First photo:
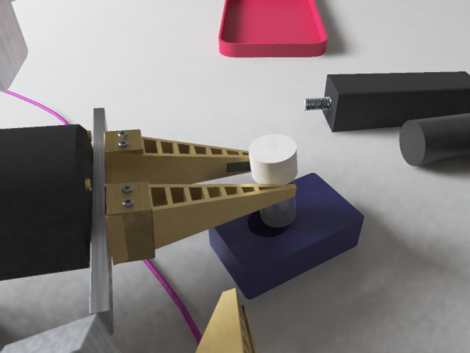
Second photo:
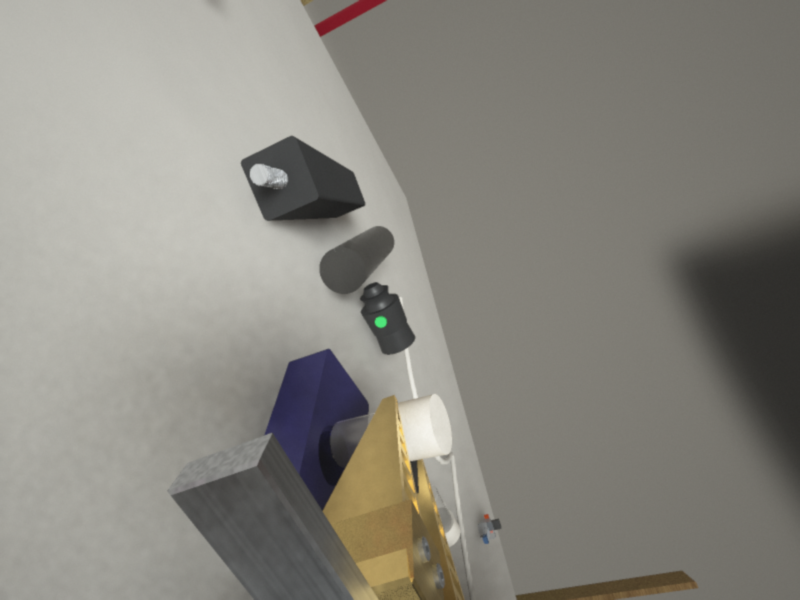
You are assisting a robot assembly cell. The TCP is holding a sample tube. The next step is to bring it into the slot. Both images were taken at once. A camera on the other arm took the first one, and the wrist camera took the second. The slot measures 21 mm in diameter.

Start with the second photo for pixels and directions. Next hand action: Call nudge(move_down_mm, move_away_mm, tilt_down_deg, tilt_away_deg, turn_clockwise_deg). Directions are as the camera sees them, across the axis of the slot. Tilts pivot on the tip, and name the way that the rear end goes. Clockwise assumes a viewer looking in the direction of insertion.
nudge(3.9, -4.9, -3, 6, 0)
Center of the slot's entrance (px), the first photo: [267, 219]
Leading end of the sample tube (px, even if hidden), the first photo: [278, 215]
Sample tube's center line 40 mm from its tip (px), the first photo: [273, 155]
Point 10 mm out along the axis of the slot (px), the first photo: [267, 206]
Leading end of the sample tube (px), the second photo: [341, 444]
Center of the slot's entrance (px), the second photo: [334, 456]
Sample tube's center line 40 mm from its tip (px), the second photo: [430, 425]
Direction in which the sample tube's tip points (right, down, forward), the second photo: [-0.90, 0.30, 0.33]
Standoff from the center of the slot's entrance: 1.3 mm
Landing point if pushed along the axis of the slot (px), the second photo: [338, 445]
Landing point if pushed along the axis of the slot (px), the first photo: [278, 217]
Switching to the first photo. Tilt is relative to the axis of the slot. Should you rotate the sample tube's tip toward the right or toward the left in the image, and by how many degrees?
Toward the left, 6.4°
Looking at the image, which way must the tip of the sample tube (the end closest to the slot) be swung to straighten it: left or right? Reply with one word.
left
